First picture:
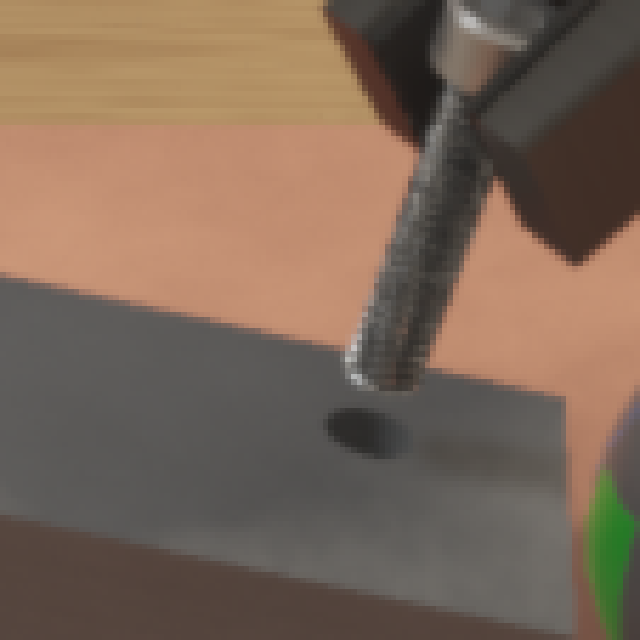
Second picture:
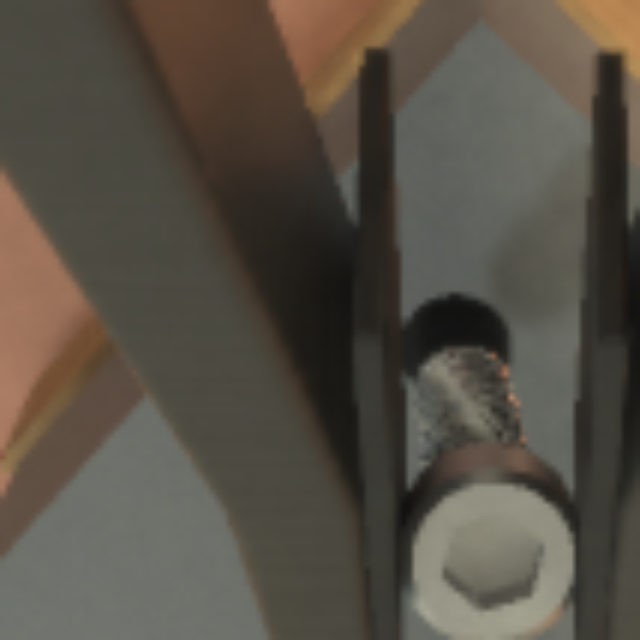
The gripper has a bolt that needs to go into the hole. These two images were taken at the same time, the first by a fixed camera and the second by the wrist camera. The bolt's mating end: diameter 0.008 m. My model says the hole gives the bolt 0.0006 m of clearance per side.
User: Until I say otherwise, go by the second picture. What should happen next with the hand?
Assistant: Tilt the bolt's rear end 3 deg left, pivoting on its tip. Move the bolt 0.8 mm left and 1.4 mm closer to the camera. Then push it straight in.
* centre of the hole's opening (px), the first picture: (370, 433)
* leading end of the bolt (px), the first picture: (381, 376)
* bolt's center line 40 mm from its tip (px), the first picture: (507, 27)
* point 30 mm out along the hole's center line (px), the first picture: (443, 172)
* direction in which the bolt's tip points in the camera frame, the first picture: [-0.29, 0.79, 0.53]
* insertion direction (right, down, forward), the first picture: [-0.23, 0.82, 0.52]
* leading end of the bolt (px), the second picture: (464, 393)
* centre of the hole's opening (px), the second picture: (456, 349)
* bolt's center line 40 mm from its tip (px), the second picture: (491, 553)
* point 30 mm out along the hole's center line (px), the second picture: (450, 467)
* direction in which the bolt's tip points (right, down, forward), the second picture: [-0.06, -0.43, 0.90]
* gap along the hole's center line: 7.4 mm
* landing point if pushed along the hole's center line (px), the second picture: (464, 366)
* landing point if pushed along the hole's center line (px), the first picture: (364, 439)

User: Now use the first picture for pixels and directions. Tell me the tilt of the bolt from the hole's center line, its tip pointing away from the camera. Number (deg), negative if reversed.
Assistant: 1
